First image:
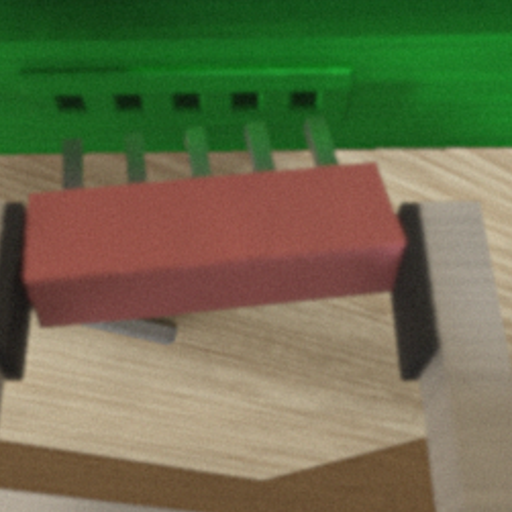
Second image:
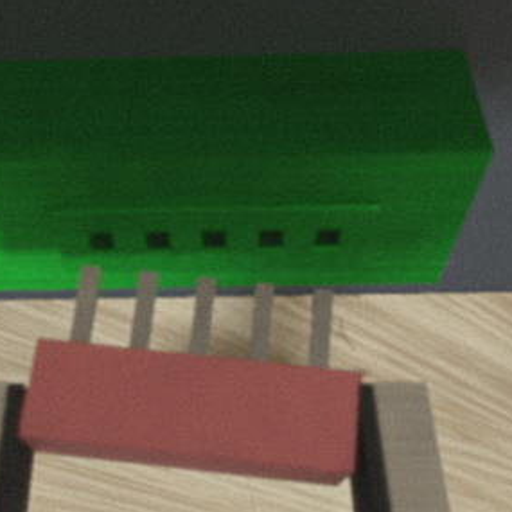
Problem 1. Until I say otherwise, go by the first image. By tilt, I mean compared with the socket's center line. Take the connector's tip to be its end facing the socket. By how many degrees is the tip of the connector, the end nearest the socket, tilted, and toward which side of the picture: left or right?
6° to the left

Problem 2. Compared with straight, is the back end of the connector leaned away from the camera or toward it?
Toward the camera

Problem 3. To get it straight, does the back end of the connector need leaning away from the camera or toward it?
Away from the camera

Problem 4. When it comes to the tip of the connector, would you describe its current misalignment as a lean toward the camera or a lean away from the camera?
Away

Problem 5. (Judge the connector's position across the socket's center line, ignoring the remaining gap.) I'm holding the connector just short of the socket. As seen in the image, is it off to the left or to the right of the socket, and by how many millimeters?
To the right, 1.0 mm

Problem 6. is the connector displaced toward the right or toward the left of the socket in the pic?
toward the right

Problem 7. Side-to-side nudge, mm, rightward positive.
-1.0 mm

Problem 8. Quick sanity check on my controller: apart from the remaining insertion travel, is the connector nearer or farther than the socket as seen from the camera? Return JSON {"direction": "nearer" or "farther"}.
{"direction": "nearer"}
